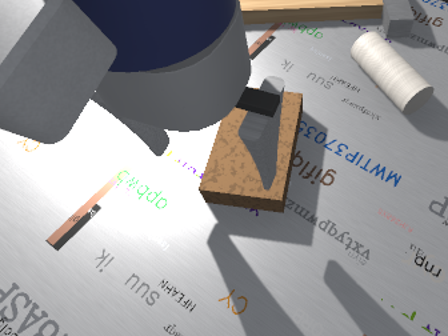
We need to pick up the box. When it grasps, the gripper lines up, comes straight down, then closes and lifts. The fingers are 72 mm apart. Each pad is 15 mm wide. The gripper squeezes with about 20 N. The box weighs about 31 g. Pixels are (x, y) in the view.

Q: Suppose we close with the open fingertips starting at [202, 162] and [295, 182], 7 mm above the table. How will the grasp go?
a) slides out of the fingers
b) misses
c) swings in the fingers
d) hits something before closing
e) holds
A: e
